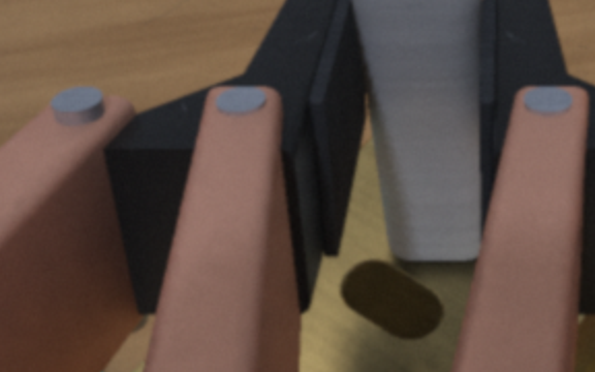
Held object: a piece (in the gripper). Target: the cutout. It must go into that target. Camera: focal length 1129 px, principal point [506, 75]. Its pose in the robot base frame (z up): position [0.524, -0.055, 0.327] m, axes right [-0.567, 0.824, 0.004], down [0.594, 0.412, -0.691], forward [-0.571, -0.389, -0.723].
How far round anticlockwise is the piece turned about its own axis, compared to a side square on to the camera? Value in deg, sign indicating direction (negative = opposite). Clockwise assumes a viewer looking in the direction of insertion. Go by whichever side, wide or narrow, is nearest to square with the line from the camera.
-7

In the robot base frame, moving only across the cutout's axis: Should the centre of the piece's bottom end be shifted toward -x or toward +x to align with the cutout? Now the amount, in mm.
+x, 11.2 mm

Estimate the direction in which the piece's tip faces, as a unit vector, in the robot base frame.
[0.00, 0.02, -1.00]

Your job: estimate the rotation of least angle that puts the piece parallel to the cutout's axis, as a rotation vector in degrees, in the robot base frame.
[-1, 0, 0]

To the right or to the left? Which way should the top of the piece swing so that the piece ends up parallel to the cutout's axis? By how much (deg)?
right, 1°

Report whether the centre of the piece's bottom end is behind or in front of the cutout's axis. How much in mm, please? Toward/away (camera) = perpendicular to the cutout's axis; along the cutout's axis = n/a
behind, 8.2 mm

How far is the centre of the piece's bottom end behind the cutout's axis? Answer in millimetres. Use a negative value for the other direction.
8.2

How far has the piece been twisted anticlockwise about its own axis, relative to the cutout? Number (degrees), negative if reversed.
35

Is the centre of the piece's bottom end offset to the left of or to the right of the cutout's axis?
right
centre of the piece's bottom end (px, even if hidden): [439, 240]
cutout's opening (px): [391, 298]
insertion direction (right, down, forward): [0.00, 0.69, 0.72]
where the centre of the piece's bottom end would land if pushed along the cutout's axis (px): [439, 245]
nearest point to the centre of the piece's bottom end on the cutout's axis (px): [391, 293]
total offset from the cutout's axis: 11.2 mm
